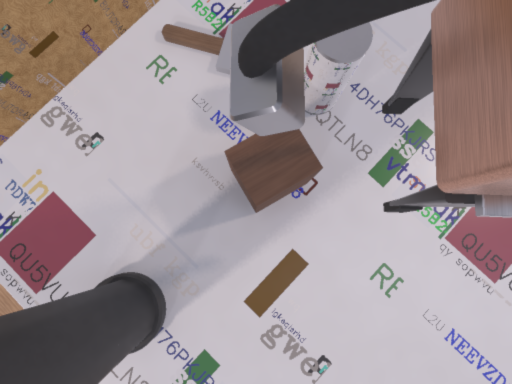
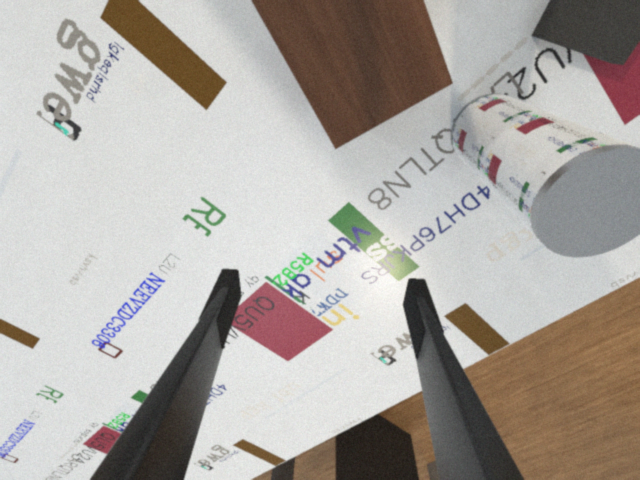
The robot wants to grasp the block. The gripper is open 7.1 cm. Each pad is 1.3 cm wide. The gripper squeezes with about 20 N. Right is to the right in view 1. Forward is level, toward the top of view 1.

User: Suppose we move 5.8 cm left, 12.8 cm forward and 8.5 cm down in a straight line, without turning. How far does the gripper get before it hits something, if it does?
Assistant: About 6.7 cm
